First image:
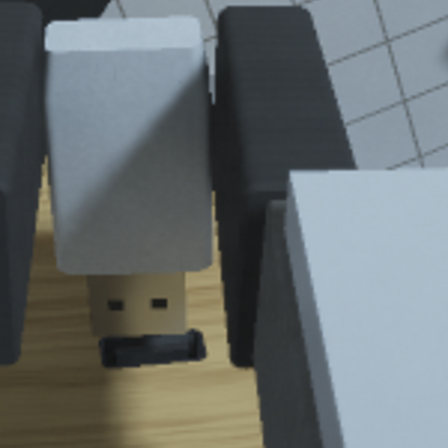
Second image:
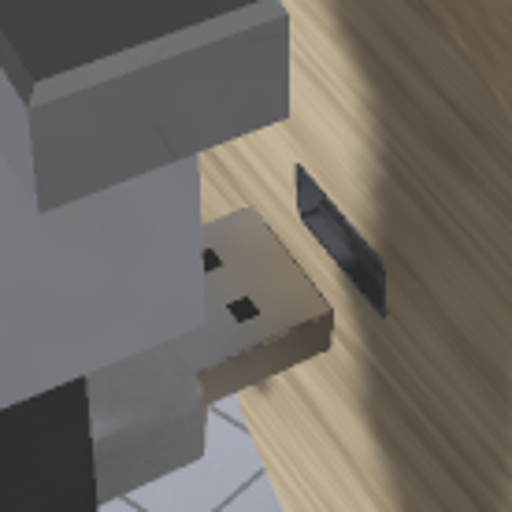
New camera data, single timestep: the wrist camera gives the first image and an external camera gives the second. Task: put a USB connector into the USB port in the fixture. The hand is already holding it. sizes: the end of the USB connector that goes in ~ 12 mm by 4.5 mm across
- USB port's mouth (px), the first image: (152, 348)
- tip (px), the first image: (139, 324)
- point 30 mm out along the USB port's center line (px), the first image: (152, 164)
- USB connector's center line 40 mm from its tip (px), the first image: (124, 60)
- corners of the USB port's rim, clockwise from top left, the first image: (102, 340), (197, 331), (203, 357), (106, 366)
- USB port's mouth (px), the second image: (340, 239)
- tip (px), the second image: (292, 275)
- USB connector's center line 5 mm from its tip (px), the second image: (232, 301)
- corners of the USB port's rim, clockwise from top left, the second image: (298, 167), (381, 264), (383, 314), (301, 216)
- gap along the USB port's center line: 5 mm
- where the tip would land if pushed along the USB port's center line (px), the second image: (351, 250)
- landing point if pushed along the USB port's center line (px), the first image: (139, 352)
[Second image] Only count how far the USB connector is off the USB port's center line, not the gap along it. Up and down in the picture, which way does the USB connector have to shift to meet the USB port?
Up
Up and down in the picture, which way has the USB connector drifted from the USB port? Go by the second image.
Down
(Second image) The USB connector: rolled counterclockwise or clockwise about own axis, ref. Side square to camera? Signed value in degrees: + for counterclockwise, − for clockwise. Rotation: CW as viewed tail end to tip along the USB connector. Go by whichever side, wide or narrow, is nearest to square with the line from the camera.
35.8
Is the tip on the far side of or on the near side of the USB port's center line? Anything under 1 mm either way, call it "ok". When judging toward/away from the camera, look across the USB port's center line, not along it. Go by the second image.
near side
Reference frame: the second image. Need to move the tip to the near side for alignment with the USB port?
no
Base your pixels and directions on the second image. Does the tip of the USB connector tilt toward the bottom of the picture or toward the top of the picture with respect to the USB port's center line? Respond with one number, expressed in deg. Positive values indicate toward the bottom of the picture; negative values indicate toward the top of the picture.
-0.7
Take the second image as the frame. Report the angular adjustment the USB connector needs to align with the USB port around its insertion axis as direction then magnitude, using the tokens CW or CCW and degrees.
CCW 7.0
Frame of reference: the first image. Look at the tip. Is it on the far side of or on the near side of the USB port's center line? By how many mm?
near side, 1 mm
